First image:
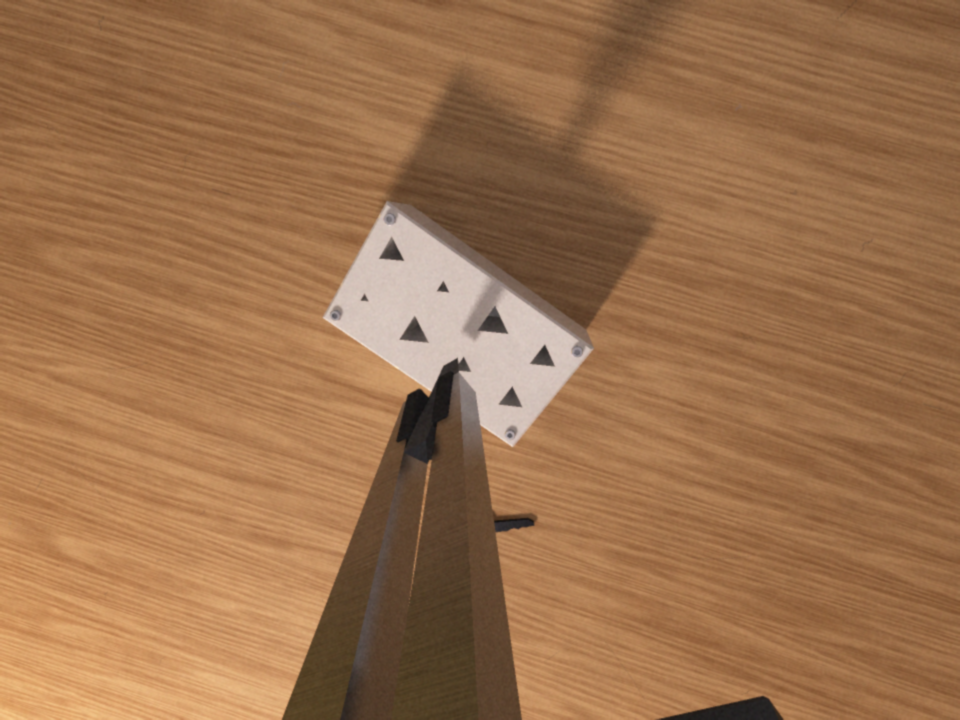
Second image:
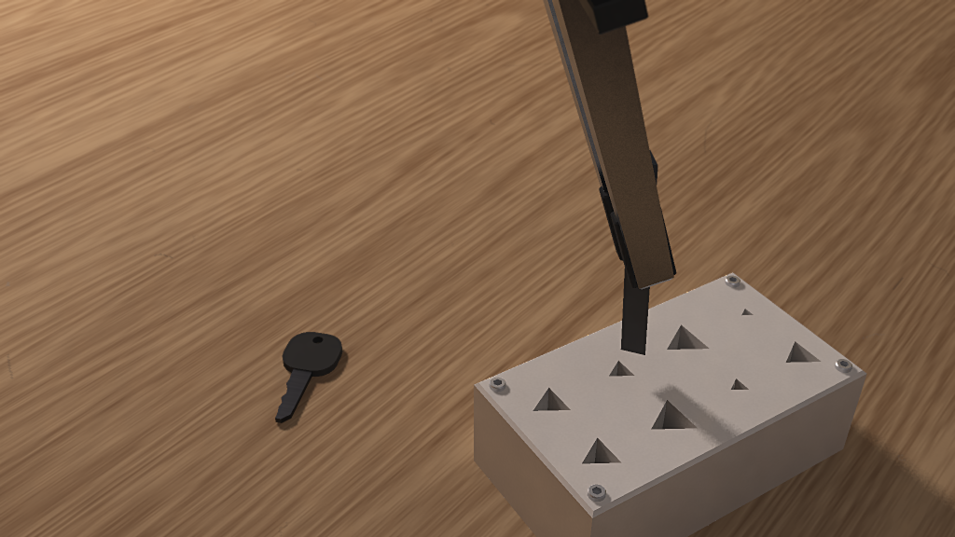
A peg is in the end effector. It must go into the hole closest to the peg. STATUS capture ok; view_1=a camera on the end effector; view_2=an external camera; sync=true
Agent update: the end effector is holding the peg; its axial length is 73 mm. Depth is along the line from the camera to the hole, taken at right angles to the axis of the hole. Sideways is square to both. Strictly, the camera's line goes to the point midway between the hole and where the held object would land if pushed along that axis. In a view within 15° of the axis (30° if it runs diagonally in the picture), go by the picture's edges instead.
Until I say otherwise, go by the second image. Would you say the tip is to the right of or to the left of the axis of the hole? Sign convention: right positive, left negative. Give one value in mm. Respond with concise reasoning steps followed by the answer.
Tip at (634, 347), hole at (620, 370)
Gap along the axis ≈ 8.9 mm
Pushed straight in, it lands at (632, 367)
Its miss has a component of 11.3 px right
Scale that way ≈ 3.1 px/mm
Offset = 11.3 / 3.1 = 3.6 mm
Answer: 3.6

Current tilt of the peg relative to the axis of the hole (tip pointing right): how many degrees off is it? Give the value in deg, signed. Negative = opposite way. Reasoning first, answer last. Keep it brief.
Tip at (634, 347)
20 mm back along its center line: (637, 301)
If it were straight, that would be at (641, 299)
The difference has a component of 3.2 px left
At about 3.27 px/mm, that's 3.2 / 3.27 = 1.0 mm
Its tail end leans asin(1.0 / 20) = 3° that way, so its tip points right
Answer: 3

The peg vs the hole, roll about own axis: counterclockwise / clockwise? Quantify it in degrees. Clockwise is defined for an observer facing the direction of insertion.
clockwise, 24°

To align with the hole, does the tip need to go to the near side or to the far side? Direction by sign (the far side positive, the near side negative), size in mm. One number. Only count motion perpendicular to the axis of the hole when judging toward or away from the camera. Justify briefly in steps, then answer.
The second image: tip at (634, 347), hole at (620, 370)
The first image: tip at (453, 365), hole at (463, 366)
Let g be the gap along the axis, d the offset away from the second image's camera, and s the offset to the right in the second image
s ≈ 3.6 mm
In the second image it looks 7.9 mm out along the axis: 0.74 g + 0.68 d = 7.9
In the first image it looks -3.9 mm across the axis (right is positive): -0.75 d - 0.66 s = -3.9
Solving: g = 8.8 mm, d = 2.0 mm
Answer: -2.0

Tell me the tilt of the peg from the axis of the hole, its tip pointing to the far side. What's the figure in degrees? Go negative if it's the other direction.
3

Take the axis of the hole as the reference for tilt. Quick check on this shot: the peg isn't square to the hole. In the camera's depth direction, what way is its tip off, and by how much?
Away from the camera, 3°
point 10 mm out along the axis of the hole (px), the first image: (459, 373)
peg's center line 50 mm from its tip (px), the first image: (433, 416)
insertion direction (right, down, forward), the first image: [0.13, -0.29, 0.95]
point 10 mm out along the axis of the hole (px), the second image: (623, 347)
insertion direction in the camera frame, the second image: [0.00, 0.79, 0.61]
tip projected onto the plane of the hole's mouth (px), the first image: (457, 359)
